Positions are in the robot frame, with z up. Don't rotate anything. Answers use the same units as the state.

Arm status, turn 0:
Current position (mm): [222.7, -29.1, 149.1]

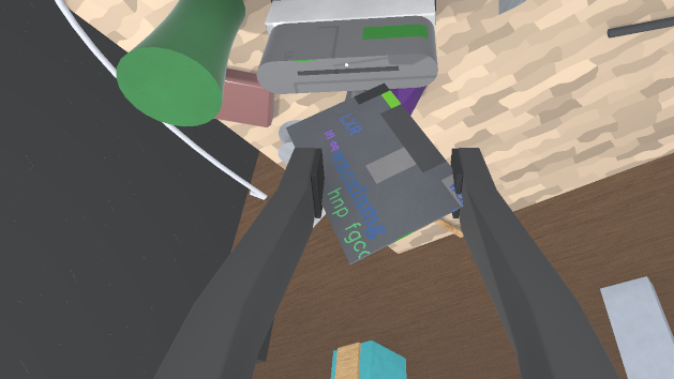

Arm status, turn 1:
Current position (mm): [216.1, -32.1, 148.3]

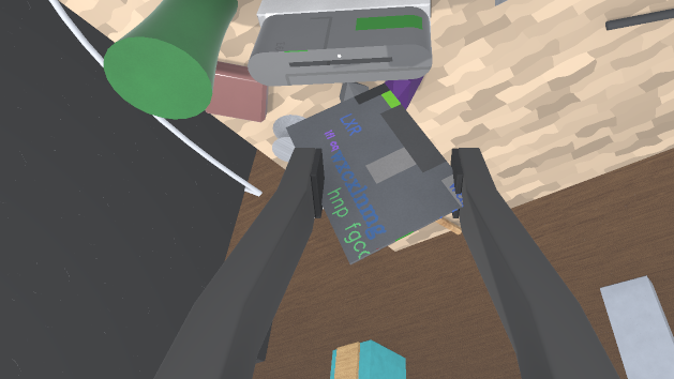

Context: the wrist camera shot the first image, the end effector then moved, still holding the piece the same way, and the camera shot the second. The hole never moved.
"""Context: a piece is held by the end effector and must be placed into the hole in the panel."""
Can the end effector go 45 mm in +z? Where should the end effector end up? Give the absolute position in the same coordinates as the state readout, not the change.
[216.1, -32.1, 193.3]
